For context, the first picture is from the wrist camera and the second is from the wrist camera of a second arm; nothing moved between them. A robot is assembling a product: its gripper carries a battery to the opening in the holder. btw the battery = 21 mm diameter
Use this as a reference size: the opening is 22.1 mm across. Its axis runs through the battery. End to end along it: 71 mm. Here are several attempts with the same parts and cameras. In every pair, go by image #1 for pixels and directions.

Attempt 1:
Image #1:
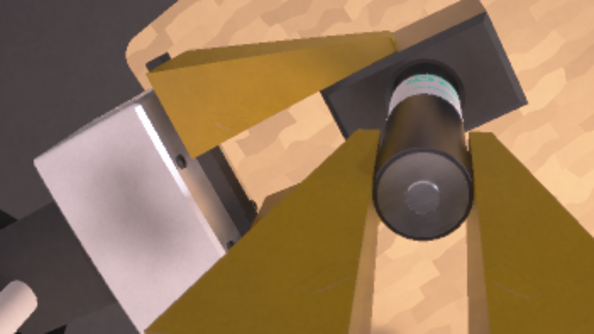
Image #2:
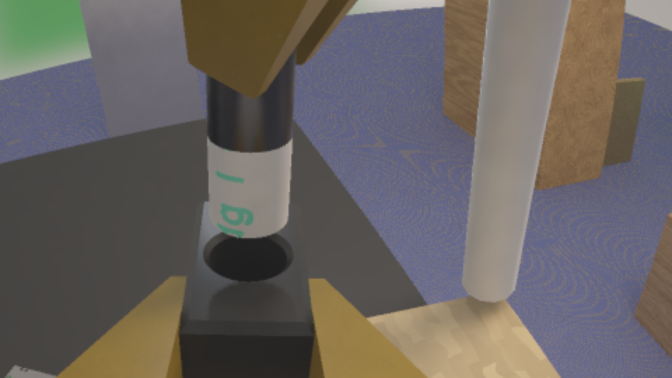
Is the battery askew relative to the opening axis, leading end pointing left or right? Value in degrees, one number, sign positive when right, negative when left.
0
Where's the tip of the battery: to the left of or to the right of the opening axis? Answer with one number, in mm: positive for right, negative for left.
0.0
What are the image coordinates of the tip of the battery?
(425, 108)
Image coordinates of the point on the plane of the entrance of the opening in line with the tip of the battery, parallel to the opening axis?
(425, 98)

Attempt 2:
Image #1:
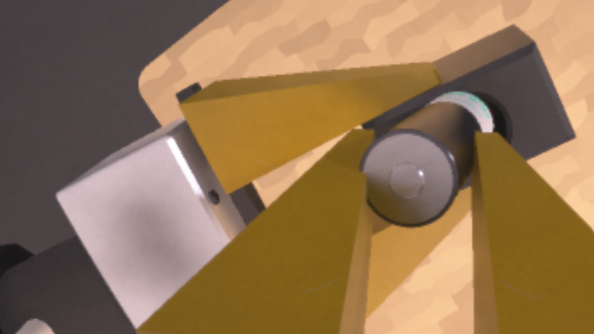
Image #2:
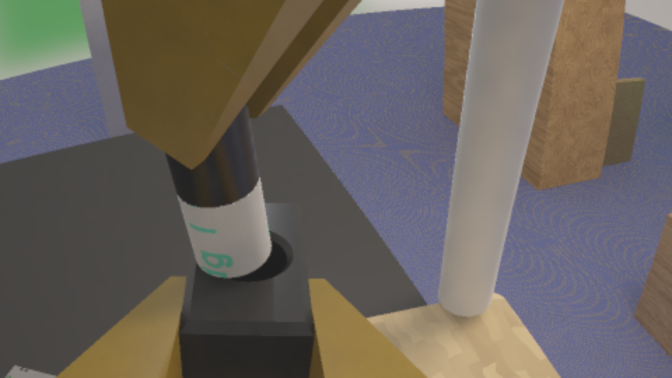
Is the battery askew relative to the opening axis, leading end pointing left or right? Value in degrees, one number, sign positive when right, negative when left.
11
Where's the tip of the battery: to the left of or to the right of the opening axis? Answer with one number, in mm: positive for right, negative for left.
-4.2
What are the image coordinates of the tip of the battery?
(458, 126)
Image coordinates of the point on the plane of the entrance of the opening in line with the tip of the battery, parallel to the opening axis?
(458, 123)

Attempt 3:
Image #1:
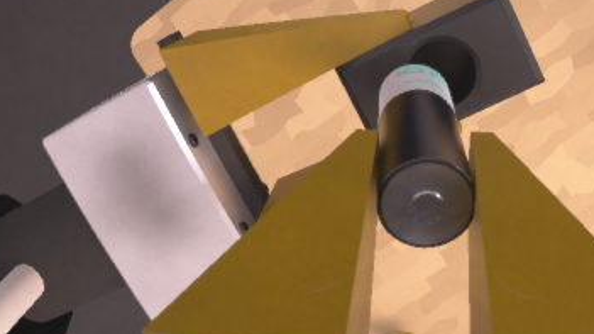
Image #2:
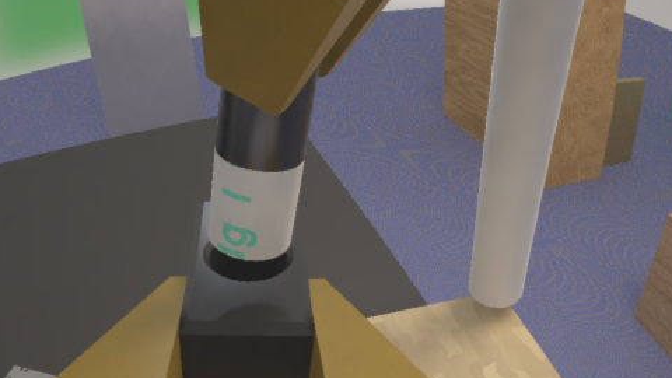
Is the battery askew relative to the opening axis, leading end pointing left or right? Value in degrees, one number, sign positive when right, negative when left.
-3
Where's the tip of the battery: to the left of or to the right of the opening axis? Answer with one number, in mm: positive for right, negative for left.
-8.3
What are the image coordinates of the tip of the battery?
(414, 97)
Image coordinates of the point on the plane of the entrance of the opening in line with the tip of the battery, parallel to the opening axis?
(415, 88)

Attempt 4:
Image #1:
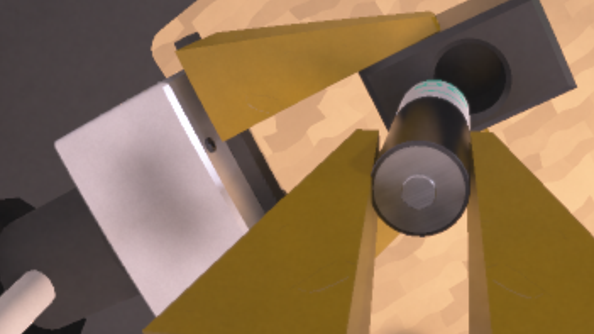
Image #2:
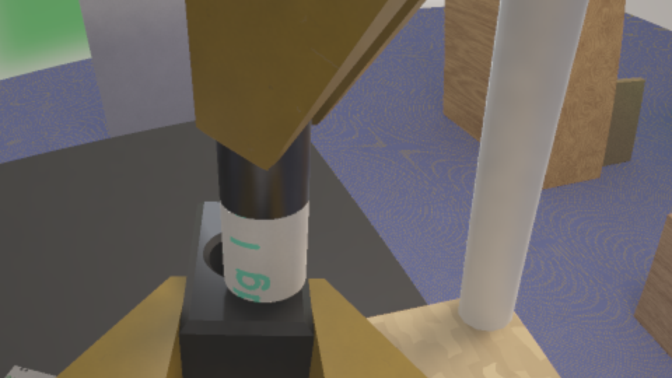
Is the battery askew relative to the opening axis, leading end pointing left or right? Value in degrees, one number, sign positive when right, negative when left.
1
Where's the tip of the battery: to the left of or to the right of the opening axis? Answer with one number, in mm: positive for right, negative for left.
-10.5
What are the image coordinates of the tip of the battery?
(434, 114)
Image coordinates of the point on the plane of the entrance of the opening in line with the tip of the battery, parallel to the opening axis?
(434, 111)

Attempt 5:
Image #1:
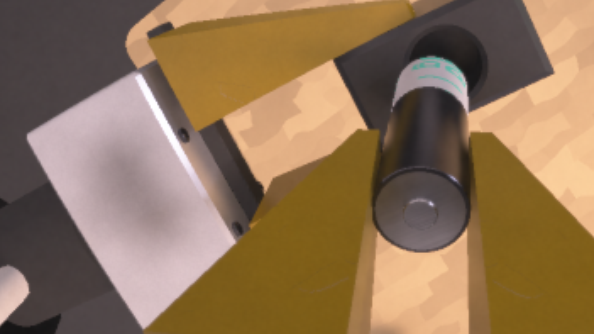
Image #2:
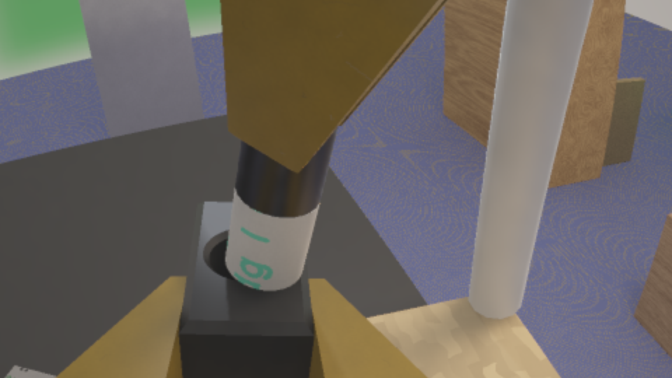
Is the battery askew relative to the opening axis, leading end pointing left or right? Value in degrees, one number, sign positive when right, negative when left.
2
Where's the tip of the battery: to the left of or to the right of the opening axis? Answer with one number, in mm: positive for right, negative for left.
-4.0
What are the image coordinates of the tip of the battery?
(431, 90)
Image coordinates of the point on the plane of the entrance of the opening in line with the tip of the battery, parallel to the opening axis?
(431, 88)
